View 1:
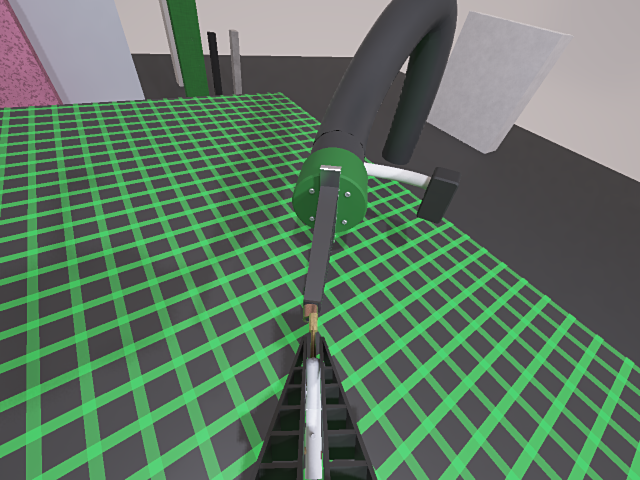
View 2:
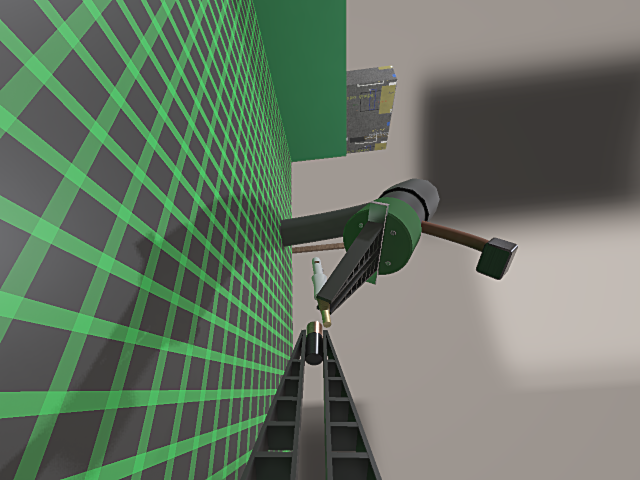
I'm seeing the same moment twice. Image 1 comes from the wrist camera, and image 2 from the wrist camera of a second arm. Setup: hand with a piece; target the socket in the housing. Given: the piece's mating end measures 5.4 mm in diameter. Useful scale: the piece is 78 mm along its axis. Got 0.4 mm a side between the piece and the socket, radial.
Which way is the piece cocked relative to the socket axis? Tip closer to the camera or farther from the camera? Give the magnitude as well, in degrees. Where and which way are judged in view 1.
6° closer

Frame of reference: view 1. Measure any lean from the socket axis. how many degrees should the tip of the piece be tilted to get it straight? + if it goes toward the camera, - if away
-6°

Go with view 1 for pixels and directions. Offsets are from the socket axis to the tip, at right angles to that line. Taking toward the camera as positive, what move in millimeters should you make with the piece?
-8.0 mm
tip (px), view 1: (313, 314)
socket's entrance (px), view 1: (310, 319)
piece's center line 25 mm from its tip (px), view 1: (313, 355)
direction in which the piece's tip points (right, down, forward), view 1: [-0.02, -0.80, 0.60]
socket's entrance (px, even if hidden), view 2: (314, 327)
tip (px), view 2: (327, 324)
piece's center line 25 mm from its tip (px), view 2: (322, 299)
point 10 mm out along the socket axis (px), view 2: (314, 315)
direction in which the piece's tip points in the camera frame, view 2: [0.10, 0.46, -0.88]
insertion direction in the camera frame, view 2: [0.00, 0.47, -0.89]
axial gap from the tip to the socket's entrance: 0.4 mm
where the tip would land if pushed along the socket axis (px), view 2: (327, 325)
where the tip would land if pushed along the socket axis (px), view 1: (313, 313)

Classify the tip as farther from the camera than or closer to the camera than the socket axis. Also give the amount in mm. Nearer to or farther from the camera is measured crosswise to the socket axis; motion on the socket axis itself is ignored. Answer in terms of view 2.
1.6 mm closer
